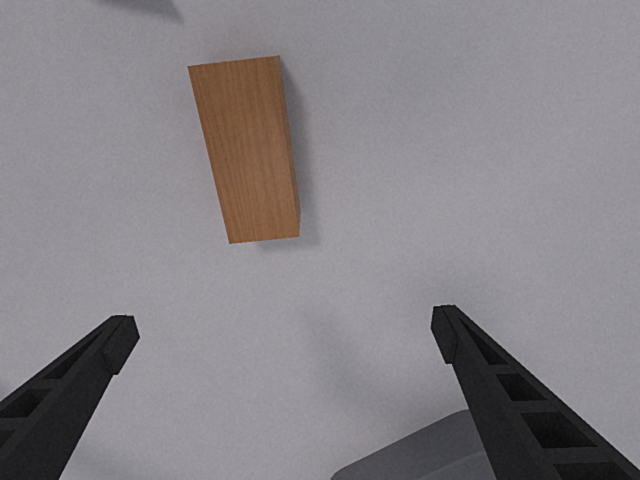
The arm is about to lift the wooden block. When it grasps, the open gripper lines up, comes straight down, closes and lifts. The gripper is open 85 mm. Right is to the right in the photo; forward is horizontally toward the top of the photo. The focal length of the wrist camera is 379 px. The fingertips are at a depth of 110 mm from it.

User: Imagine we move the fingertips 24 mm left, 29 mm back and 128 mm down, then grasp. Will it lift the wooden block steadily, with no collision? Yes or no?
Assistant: Yes

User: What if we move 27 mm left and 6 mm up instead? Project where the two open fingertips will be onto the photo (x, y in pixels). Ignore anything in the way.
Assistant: [28, 341] and [339, 331]

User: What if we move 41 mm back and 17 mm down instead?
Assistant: [180, 381] and [404, 374]
